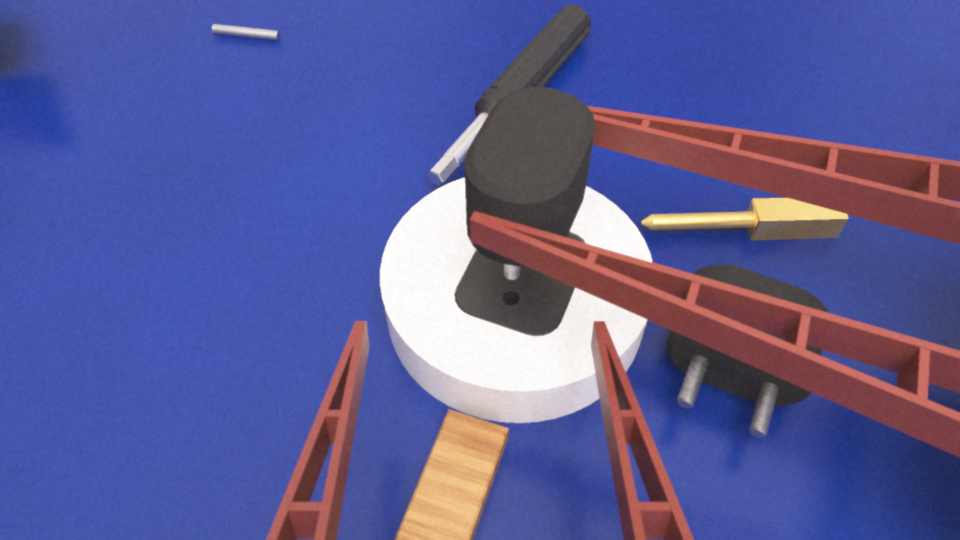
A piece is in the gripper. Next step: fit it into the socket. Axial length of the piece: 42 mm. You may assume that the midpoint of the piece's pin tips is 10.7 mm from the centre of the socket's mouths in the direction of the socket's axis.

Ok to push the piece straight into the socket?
Yes. It's lined up and straight, so push it straight in.
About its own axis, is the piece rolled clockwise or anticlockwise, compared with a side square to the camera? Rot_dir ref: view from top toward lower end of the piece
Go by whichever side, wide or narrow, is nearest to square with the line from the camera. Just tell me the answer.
Clockwise
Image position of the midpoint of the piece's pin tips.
(524, 248)
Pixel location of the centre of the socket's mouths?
(522, 271)
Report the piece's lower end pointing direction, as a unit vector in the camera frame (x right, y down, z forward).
[0.01, 0.60, 0.80]
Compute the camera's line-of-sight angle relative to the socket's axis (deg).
36.7
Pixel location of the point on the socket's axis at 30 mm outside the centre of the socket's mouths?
(527, 201)
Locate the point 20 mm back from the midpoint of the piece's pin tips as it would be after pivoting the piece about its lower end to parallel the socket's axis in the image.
(527, 199)
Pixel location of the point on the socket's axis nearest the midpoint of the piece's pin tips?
(524, 248)
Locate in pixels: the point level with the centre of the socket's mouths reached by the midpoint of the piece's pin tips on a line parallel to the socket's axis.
(522, 271)
